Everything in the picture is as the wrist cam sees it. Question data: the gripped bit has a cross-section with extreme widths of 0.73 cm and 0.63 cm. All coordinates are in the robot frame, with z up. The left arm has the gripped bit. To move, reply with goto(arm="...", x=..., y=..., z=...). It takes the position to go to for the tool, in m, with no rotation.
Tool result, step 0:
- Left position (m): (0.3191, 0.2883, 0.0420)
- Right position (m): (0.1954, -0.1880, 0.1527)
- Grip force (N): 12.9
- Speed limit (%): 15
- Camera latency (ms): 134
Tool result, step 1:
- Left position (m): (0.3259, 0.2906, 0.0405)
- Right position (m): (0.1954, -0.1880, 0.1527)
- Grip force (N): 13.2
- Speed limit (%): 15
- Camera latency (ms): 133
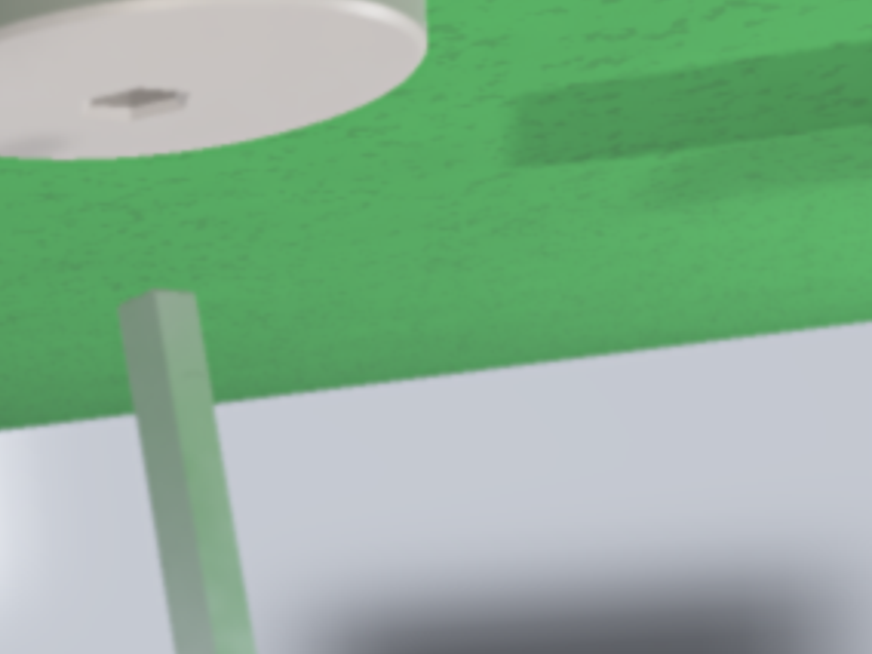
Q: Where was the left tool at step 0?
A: (0.3191, 0.2883, 0.0420)

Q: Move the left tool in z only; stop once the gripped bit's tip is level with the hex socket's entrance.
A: goto(arm="left", x=0.3259, y=0.2906, z=0.0250)
